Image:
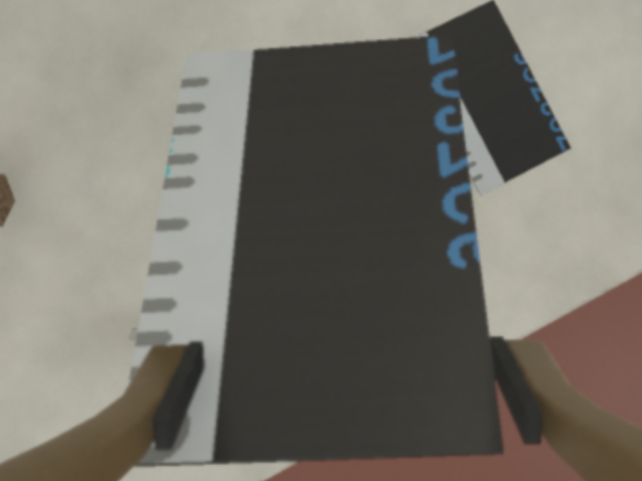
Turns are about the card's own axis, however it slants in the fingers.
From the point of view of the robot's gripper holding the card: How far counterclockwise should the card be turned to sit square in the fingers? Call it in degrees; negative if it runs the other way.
-5
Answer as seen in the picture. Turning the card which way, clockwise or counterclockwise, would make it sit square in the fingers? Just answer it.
Clockwise
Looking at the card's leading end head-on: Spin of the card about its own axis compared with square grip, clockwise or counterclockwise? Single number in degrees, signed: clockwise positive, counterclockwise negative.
5
